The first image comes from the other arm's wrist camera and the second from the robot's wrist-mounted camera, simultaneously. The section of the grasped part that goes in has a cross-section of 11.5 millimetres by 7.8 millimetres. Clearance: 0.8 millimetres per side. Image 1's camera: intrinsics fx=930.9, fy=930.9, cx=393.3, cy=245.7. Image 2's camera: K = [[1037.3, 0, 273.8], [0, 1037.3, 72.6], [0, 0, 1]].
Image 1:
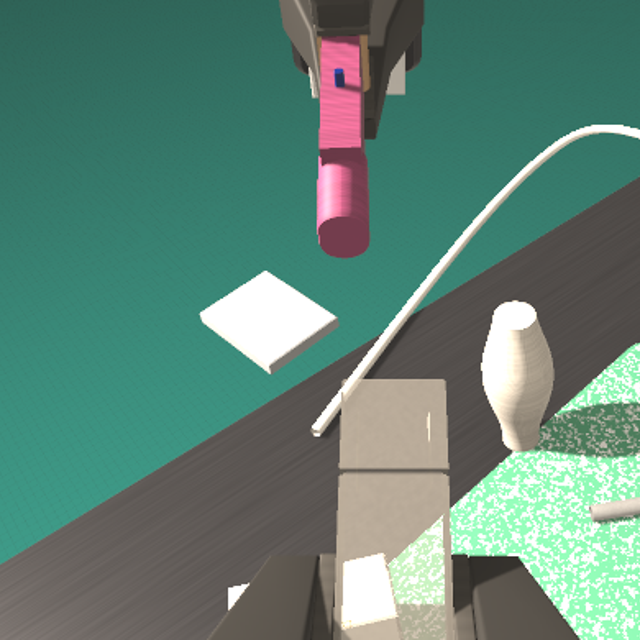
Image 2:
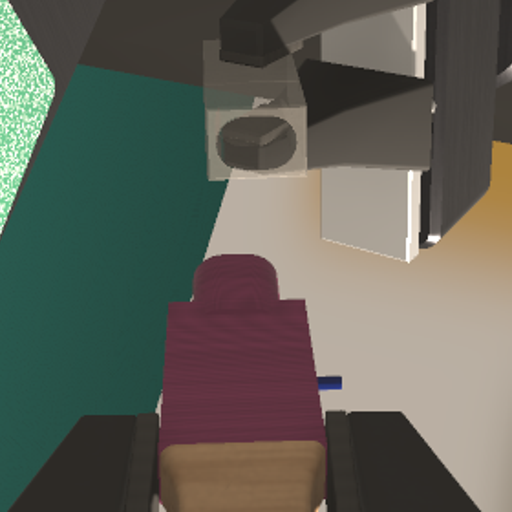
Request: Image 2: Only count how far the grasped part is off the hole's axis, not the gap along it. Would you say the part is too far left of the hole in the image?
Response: Yes
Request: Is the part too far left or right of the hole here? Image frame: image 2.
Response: left
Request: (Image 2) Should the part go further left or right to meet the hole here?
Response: right
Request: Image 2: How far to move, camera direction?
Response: 7.2 mm toward the camera.
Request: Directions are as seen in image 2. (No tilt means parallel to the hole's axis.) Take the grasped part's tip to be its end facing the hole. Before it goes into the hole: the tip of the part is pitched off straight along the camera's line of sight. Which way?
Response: Toward the lens
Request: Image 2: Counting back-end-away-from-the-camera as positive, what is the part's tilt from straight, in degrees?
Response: 2 degrees
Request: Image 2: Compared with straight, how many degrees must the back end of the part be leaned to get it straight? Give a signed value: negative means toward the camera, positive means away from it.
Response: -2°
